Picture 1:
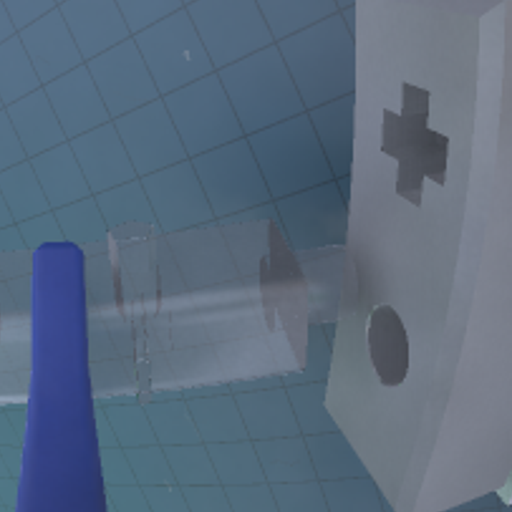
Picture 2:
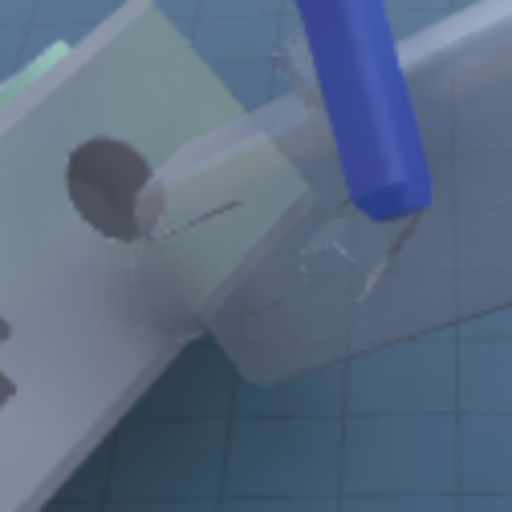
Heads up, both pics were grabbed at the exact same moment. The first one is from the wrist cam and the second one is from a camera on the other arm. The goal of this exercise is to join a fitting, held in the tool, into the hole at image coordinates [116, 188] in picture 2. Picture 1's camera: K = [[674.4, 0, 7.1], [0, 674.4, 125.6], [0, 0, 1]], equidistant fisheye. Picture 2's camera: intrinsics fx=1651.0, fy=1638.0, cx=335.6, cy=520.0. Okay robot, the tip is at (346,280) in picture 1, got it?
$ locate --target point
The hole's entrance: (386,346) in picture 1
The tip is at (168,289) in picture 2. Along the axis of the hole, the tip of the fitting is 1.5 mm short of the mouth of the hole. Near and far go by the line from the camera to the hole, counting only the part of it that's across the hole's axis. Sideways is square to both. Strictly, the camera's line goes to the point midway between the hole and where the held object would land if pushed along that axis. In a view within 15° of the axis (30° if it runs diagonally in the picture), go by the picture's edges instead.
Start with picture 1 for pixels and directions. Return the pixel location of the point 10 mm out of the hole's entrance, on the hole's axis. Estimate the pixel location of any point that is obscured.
(323,361)
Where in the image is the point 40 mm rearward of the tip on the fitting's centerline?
(77,317)
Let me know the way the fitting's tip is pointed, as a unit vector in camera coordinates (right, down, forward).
[0.98, -0.13, -0.17]
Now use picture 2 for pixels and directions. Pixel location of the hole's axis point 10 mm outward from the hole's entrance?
(166,148)
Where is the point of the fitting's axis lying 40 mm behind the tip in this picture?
(473,166)
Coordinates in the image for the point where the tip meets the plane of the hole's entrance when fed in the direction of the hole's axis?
(161,294)
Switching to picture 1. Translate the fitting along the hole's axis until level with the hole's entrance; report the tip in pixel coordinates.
(355,279)
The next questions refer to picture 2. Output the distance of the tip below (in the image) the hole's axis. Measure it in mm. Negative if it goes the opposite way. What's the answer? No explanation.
11.4
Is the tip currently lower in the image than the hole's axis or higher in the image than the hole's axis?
lower
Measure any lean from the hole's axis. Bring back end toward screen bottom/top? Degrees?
Toward screen top, 9°
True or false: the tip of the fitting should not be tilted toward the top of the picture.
True
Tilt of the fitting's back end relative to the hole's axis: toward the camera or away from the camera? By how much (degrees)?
away, 6 degrees
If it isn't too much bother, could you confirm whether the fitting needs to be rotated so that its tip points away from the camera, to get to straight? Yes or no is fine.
Yes
